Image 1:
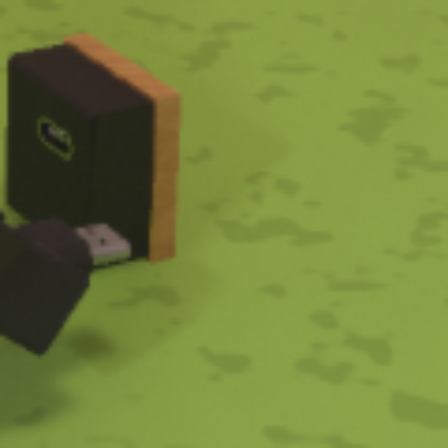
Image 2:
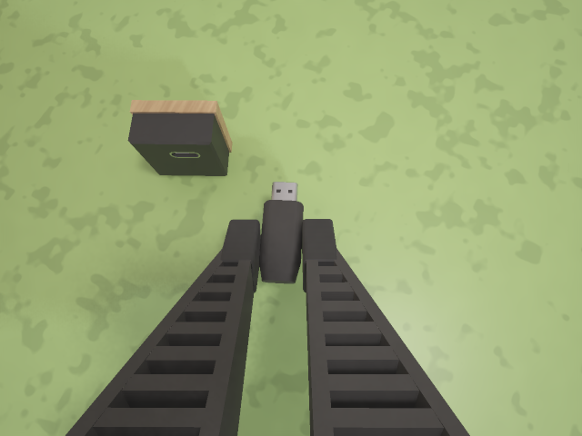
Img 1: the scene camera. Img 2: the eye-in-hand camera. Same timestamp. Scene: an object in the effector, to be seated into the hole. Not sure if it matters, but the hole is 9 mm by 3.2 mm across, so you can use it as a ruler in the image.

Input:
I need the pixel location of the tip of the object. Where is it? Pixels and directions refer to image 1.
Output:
[116, 240]
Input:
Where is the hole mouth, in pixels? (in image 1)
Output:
[55, 138]
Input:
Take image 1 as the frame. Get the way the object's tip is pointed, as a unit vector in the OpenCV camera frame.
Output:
[0.85, -0.09, 0.52]
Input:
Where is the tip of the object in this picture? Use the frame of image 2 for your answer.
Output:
[285, 183]
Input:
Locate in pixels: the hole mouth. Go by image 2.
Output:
[185, 154]
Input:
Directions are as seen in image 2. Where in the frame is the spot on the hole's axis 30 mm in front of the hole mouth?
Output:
[173, 243]
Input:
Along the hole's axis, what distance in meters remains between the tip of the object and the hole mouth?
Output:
0.0094 m
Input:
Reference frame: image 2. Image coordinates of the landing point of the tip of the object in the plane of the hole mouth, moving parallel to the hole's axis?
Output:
[286, 156]
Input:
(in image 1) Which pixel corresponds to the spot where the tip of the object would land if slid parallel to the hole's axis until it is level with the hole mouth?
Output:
[174, 226]
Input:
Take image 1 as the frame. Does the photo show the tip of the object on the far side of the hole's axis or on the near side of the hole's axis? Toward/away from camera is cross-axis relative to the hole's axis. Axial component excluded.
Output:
Near side
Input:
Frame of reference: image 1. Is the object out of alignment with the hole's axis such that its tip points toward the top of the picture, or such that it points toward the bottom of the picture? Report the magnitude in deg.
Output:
Down, 3°
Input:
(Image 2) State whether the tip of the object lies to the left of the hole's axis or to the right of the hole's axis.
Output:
Right
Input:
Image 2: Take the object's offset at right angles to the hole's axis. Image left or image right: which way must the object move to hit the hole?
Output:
Image left
